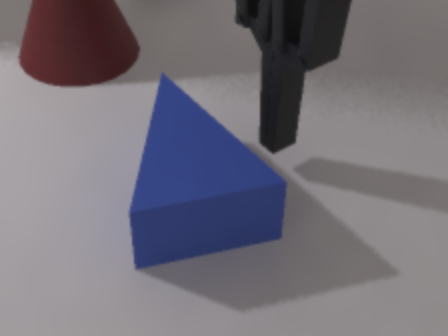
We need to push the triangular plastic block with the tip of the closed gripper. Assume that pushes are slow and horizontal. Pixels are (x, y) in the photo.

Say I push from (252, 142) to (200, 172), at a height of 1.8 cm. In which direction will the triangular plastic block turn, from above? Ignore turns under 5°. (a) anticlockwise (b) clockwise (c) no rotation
c
